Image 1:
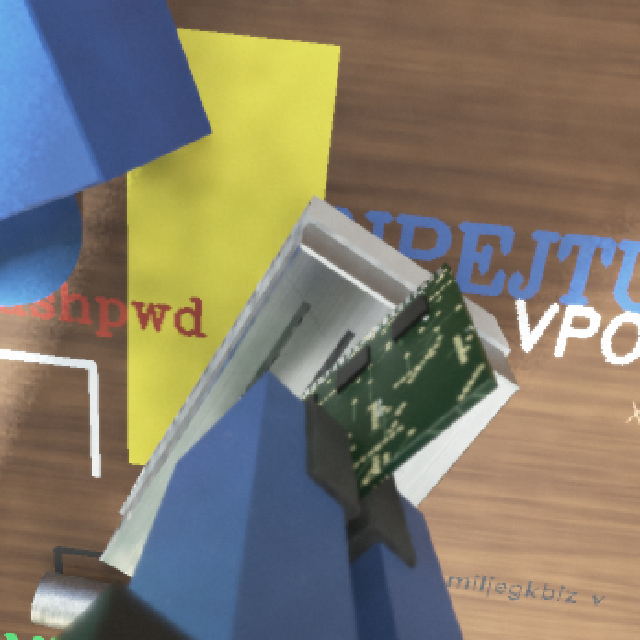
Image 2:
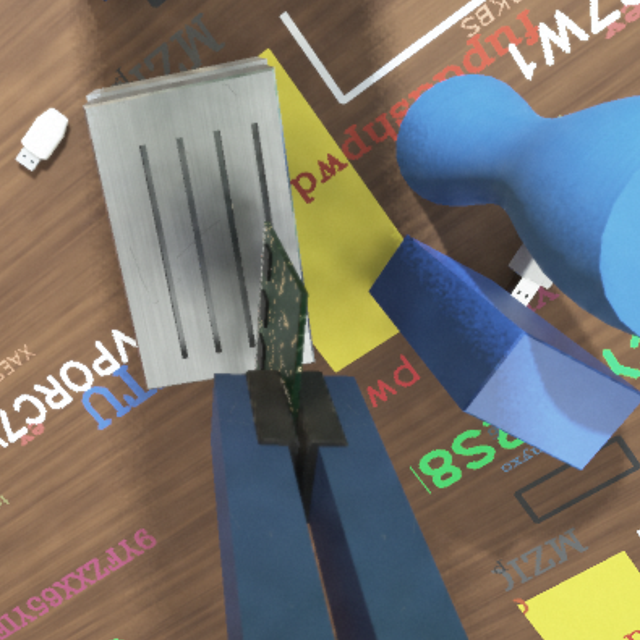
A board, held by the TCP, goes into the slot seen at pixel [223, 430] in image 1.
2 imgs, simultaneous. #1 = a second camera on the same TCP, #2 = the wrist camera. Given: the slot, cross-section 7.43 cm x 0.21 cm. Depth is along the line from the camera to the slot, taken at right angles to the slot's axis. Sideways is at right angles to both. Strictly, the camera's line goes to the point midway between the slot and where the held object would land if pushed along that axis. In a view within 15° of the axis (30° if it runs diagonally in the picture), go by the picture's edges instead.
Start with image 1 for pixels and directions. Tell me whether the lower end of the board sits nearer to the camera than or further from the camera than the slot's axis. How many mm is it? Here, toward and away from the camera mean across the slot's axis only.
Nearer, 23 mm

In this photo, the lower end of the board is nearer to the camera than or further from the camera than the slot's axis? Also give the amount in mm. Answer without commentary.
Nearer, 23 mm

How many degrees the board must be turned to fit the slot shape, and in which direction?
12° counterclockwise

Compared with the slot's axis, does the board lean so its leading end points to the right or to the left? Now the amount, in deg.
0°
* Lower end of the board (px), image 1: (313, 388)
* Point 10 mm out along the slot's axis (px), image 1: (216, 449)
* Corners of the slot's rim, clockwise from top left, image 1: (301, 305), (309, 310), (157, 536), (150, 532)
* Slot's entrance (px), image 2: (271, 237)
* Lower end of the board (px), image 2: (259, 334)
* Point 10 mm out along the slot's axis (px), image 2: (276, 247)
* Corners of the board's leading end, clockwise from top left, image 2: (263, 225), (269, 225), (255, 432), (250, 432)
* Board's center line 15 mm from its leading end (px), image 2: (265, 355)
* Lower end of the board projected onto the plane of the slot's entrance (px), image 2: (254, 317)
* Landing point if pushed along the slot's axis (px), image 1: (317, 365)
